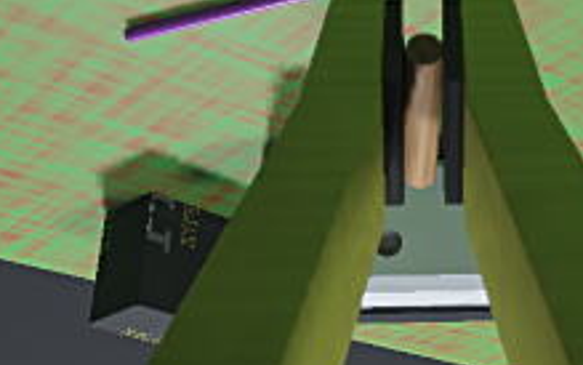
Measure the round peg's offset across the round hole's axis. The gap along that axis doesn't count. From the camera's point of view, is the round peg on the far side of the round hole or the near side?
The near side

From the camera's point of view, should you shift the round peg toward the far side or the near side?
The far side

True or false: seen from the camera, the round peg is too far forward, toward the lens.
True

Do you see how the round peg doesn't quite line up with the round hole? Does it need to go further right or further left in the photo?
It needs to go further left.

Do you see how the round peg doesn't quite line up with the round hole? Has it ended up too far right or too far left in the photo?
It's ended up too far right.
